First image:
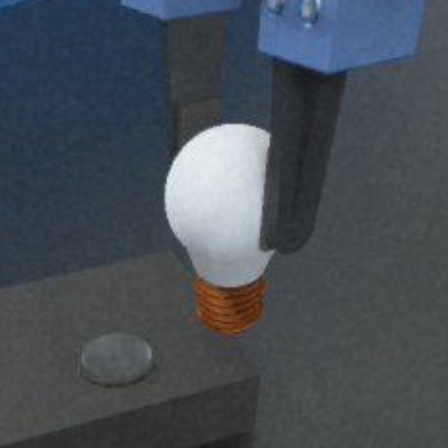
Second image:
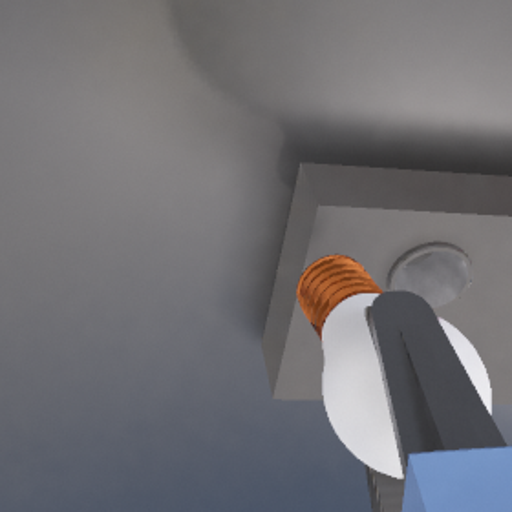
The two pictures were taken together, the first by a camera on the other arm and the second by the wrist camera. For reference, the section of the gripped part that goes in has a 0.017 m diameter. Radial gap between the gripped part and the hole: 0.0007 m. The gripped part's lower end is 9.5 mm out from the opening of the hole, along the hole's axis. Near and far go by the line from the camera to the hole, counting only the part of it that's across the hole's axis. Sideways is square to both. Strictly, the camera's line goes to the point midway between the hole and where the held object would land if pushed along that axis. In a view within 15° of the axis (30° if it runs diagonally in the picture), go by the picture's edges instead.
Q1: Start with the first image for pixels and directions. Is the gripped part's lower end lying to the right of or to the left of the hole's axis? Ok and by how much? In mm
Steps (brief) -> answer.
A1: Leading end at (228, 310), hole at (116, 355)
Gap along the axis ≈ 9.5 mm
Pushed straight in, it lands at (227, 339)
Its miss has a component of 111.3 px to the right
Scale that way ≈ 3.78 px/mm
Offset = 111.3 / 3.78 = 29.4 mm
So: right, 29.4 mm
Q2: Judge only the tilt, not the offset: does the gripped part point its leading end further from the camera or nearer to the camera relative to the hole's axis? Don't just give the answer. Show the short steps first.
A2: If it were straight, the gripped part would be seen about 54° from end-on
It's seen about 43° from end-on
Its rear end leans 54 - 43 = 11° nearer to the camera, so its leading end points further from the camera
So: further
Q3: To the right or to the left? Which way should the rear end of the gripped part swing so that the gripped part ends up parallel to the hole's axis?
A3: right
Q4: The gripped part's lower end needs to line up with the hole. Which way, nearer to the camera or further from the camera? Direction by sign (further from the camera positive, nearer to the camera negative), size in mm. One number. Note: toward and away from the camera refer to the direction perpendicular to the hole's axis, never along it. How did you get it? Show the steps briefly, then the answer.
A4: The first image: leading end at (228, 310), hole at (116, 355)
The second image: leading end at (330, 285), hole at (431, 280)
Let g be the gap along the axis, d the offset away from the first image's camera, and s the offset to the right in the first image
s ≈ 29.5 mm
In the first image it looks 8.8 mm out along the axis: 0.77 g + 0.63 d - 0.07 s = 8.8
In the second image it looks -20.1 mm across the axis (right is positive): -0.85 d - 0.52 s = -20.1
Solving: g = 9.5 mm, d = 5.6 mm
So: -5.6
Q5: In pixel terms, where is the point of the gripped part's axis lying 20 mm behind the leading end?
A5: (230, 251)
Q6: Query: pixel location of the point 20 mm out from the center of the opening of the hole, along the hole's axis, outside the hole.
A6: (110, 291)
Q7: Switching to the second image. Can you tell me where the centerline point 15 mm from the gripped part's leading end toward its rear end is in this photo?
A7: (357, 323)
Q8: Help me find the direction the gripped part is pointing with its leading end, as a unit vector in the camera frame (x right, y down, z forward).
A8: [-0.19, -0.31, 0.93]
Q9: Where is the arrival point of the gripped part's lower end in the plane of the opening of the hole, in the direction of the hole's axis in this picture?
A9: (320, 259)
